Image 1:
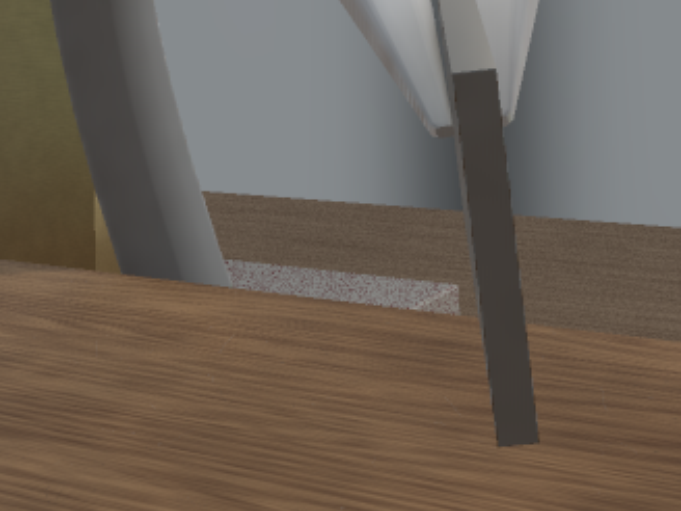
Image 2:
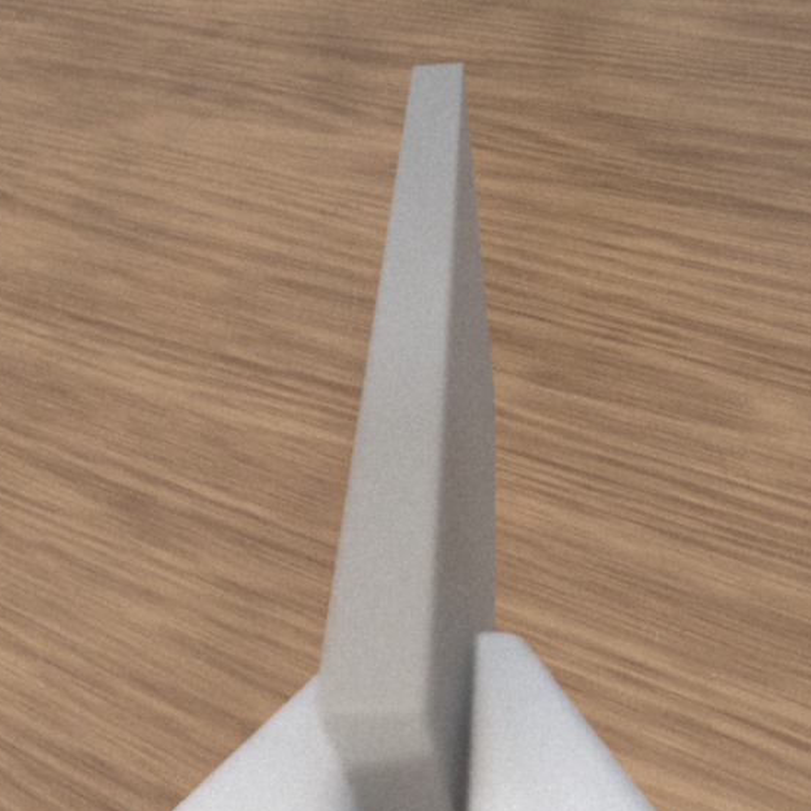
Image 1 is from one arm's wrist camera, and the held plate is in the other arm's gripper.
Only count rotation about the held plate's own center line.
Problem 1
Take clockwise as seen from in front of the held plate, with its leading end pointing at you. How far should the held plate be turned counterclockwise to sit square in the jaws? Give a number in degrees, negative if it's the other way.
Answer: 4
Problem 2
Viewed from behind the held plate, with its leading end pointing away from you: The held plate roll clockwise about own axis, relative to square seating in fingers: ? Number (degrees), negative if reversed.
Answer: -4
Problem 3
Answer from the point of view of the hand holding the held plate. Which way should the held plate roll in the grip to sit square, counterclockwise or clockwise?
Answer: clockwise
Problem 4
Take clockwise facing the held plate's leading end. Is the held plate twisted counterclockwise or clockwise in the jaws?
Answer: clockwise
